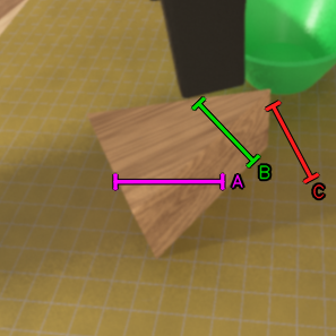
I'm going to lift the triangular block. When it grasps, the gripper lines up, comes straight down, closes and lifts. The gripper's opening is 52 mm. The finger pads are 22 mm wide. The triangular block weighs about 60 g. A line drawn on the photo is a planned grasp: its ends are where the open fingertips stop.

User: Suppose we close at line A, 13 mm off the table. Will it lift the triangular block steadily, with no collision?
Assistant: No.
